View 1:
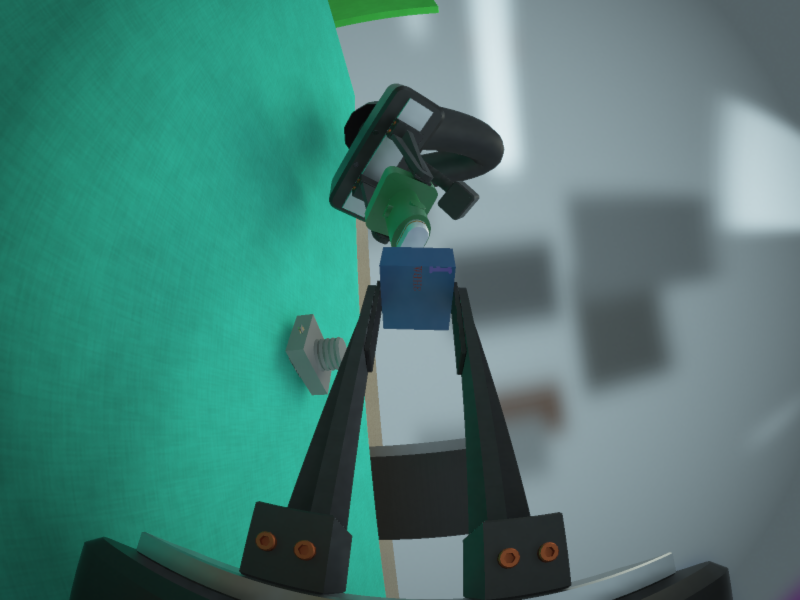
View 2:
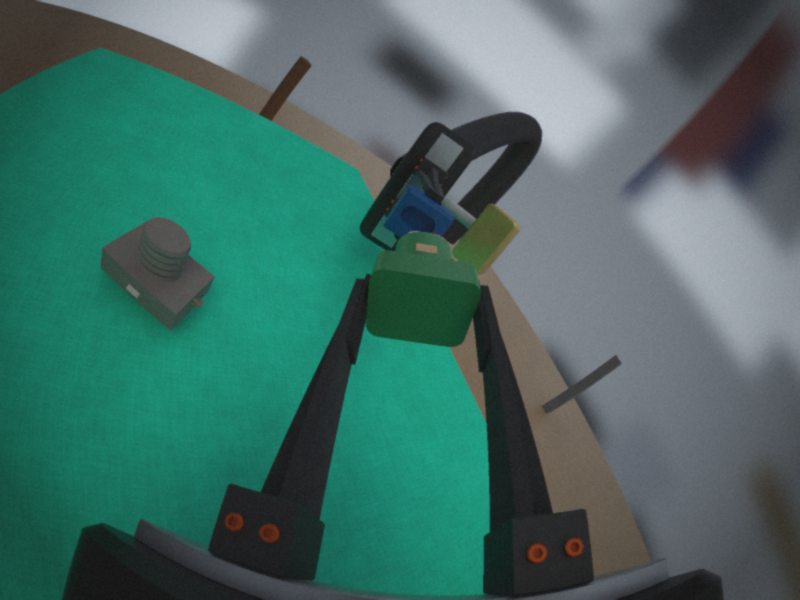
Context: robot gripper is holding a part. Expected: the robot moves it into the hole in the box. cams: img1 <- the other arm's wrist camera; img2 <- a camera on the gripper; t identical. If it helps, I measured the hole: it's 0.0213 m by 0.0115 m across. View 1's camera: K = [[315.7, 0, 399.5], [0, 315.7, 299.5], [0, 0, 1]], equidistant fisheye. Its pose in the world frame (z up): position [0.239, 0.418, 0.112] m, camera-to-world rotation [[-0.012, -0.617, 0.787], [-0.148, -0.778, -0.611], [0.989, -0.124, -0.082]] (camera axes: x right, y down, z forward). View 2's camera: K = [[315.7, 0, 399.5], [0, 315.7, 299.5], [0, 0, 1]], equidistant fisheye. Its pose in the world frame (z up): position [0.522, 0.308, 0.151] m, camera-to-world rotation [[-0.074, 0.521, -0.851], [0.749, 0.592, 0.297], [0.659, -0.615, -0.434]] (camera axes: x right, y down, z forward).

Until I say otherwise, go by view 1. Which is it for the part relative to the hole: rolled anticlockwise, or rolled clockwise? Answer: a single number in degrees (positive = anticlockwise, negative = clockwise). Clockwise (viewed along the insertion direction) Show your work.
Across its leading end, its midline runs from [403, 241] to [422, 247]
Matched to the hole, that would run from [402, 245] to [424, 243]
So it's rolled about 26° anticlockwise
Answer: 26

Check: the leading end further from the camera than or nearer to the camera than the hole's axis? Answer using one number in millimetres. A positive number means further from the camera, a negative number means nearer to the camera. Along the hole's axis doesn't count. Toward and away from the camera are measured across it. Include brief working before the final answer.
View 1: leading end at [413, 244], hole at [419, 279]
View 2: leading end at [424, 241], hole at [418, 220]
Let g be the gap along the axis, d the offset away from view 1's camera, and s the offset to the right in view 1
s ≈ -3.0 mm
In view 1 it looks 17.0 mm out along the axis: 0.57 g - 0.82 d - 0.02 s = 17.0
In view 2 it looks 2.0 mm across the axis (right is positive): -0.77 d + 0.64 s = 2.0
Solving: g = 22.4 mm, d = -5.1 mm
Answer: -5.1

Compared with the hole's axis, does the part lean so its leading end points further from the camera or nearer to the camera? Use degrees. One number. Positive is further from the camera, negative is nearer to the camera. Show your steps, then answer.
Leading end at [413, 244]
50 mm back along its center line: [399, 202]
If it were straight, that would be at [415, 206]
The difference has a component of 4.1 px nearer to the camera
At about 1.49 px/mm, that's 4.1 / 1.49 = 2.8 mm
Its back end leans asin(2.8 / 50) = 3° that way, so its leading end points further from the camera
Answer: 3

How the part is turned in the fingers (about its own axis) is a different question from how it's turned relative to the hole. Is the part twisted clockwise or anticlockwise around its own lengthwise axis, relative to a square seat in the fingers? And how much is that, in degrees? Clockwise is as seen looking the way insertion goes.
7° clockwise
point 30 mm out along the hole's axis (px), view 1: [419, 246]
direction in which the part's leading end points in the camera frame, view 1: [0.14, 0.66, -0.74]
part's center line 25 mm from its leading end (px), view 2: [422, 269]
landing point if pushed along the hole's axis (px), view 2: [422, 229]
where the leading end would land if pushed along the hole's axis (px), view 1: [412, 269]
